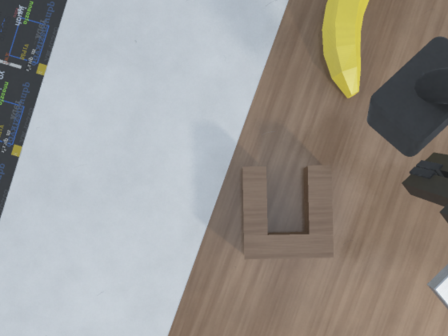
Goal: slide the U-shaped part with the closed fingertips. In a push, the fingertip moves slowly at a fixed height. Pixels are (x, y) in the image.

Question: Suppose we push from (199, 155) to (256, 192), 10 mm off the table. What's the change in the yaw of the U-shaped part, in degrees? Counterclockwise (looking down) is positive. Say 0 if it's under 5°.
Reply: -11
